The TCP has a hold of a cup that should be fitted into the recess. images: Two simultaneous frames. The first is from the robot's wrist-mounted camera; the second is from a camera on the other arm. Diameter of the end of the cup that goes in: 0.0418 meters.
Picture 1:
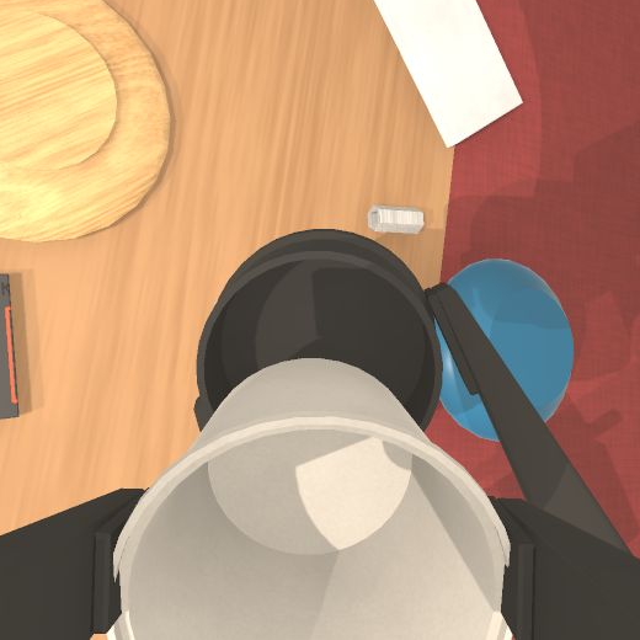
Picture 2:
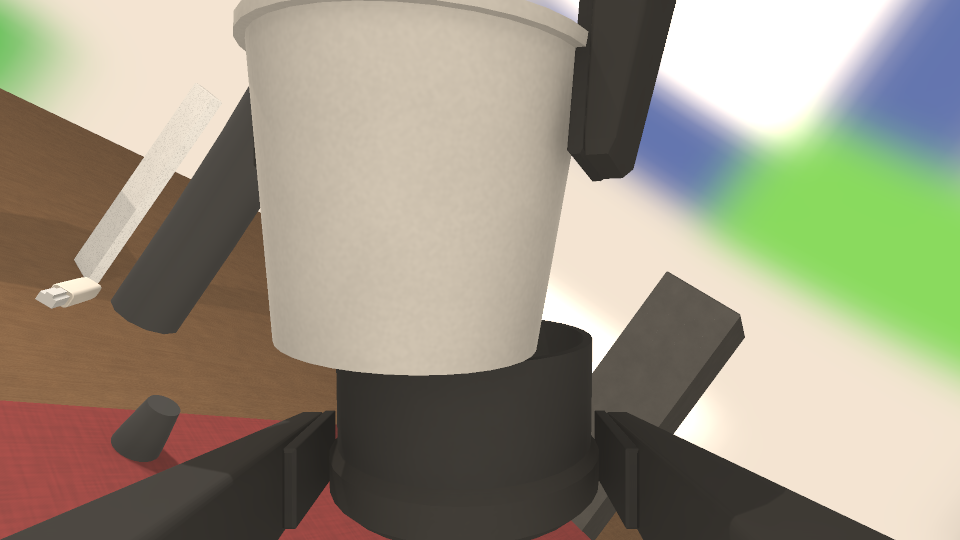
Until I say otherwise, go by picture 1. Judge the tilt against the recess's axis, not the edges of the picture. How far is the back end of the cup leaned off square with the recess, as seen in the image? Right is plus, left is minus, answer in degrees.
4°

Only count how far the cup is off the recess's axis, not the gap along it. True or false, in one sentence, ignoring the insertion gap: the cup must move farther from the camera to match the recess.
False, it must not move farther from the camera.

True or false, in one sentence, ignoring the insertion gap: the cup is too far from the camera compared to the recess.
True, it is too far from the camera.

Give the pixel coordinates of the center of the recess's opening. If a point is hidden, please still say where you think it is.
(319, 373)

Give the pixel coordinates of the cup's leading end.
(310, 460)

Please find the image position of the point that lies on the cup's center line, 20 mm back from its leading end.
(312, 512)

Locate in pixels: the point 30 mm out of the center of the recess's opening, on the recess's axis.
(311, 434)

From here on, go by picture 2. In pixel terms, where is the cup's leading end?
(408, 337)

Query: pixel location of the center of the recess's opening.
(464, 334)

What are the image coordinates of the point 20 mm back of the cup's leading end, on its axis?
(414, 215)

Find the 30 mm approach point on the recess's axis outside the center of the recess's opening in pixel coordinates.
(464, 175)

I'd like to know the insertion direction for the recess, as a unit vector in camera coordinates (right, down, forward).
[0.00, 1.00, 0.07]

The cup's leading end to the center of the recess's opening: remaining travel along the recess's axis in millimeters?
2.1 mm

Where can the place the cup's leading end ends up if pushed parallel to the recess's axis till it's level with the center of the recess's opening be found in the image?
(408, 350)

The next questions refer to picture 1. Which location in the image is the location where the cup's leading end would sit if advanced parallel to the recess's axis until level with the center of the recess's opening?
(311, 455)

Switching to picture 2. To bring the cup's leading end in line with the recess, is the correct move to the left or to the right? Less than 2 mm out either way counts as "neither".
Right

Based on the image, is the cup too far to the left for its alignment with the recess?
Yes
